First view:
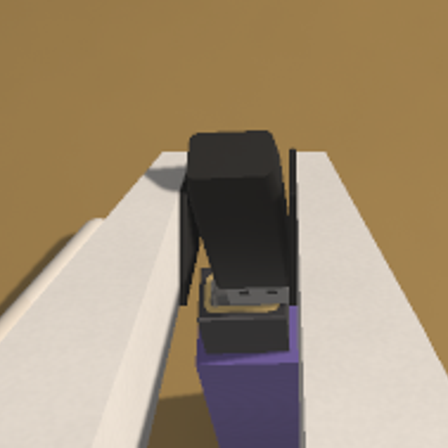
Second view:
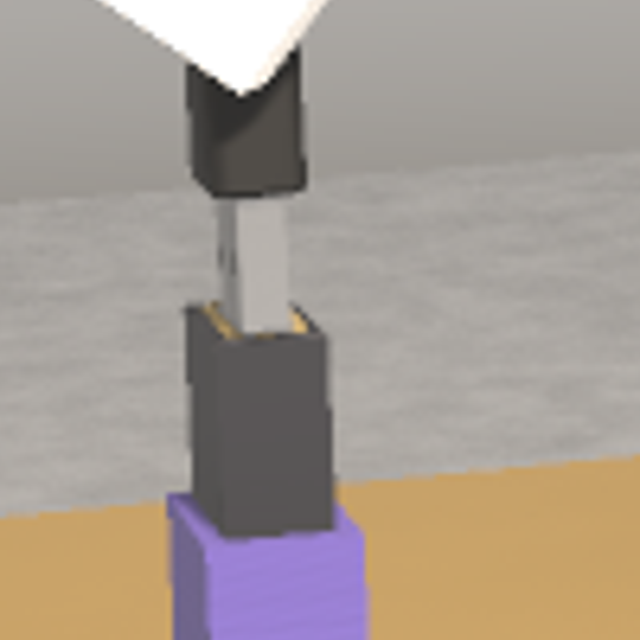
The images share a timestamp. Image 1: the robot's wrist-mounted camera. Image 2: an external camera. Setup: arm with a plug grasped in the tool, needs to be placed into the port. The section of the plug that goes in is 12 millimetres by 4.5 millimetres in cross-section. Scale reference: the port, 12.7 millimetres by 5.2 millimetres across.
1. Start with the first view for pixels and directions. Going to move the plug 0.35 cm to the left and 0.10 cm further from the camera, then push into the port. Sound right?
No. Swing the plug's rear end 2 deg to the right, pivoting on its bottom. Then make that move, and slide it straight in.
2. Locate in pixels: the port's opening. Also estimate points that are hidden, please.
(242, 291)
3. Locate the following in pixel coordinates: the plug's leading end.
(260, 292)
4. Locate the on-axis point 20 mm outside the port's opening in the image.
(234, 244)
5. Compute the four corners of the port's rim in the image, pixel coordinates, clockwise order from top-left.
(211, 279), (274, 277), (274, 304), (209, 306)
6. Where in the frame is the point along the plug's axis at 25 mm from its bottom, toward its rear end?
(247, 233)
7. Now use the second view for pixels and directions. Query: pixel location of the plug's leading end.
(257, 322)
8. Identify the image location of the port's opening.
(254, 318)
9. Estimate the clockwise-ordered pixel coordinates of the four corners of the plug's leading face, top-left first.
(221, 313), (271, 309), (293, 331), (242, 336)
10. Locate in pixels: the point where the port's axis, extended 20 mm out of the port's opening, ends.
(243, 93)
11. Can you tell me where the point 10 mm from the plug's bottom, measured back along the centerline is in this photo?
(250, 208)
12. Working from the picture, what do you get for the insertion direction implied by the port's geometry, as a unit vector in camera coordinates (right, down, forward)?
[0.04, 1.00, 0.06]
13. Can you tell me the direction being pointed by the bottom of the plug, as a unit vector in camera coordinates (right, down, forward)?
[0.06, 1.00, 0.02]
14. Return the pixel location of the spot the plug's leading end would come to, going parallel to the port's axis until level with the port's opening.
(257, 326)
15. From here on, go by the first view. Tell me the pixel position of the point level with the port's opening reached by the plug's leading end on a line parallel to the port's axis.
(261, 293)
